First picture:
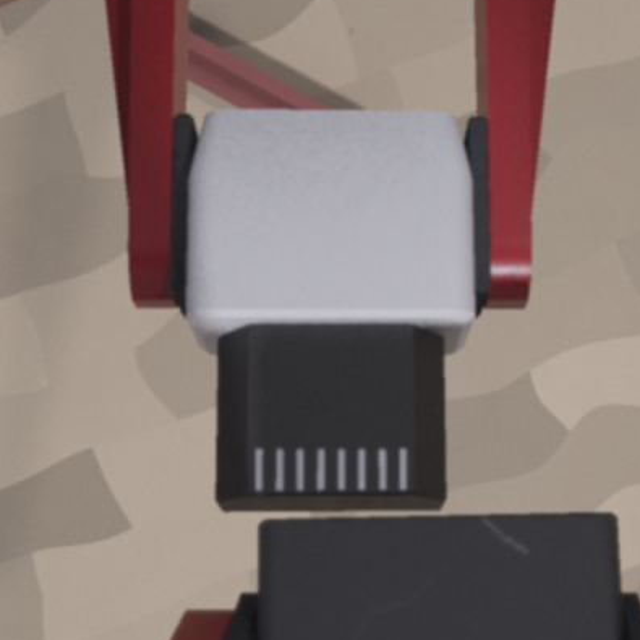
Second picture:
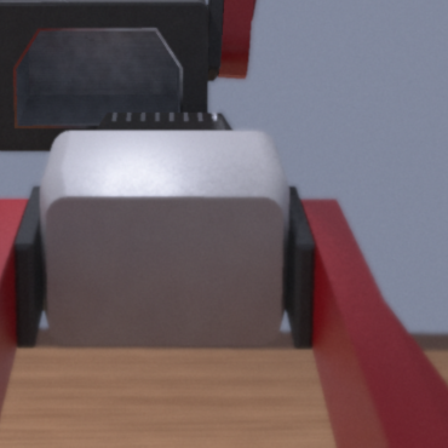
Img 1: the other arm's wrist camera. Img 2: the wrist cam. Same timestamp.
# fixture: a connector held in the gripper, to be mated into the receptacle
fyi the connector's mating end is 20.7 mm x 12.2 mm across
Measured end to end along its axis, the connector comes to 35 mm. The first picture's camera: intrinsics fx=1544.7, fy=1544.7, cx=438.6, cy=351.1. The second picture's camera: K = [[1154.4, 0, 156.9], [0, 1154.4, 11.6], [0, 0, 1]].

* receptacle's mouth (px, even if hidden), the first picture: (432, 526)
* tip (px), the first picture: (331, 504)
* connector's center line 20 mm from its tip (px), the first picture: (331, 289)
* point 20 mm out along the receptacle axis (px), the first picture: (426, 295)
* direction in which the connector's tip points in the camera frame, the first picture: [0.01, 0.98, -0.22]
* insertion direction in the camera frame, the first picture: [0.03, 0.98, -0.21]
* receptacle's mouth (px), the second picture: (98, 78)
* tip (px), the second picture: (164, 158)
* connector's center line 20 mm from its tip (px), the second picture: (164, 216)
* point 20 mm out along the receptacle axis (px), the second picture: (90, 122)
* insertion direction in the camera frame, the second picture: [-0.01, -0.19, 0.98]
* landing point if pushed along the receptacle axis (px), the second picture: (164, 150)
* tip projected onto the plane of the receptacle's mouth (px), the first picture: (331, 539)

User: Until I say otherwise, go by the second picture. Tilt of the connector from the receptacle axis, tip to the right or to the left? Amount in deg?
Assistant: 1° right

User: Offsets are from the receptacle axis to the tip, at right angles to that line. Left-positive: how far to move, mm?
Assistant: 9.1 mm

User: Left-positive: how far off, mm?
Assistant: -9.1 mm

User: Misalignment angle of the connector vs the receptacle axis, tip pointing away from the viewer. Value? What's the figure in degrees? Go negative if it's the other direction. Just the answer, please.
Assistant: -1

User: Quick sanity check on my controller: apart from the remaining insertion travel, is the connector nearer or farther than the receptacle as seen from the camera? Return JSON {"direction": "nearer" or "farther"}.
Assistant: {"direction": "farther"}

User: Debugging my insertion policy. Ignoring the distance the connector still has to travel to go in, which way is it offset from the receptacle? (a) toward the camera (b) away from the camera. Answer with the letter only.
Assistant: b
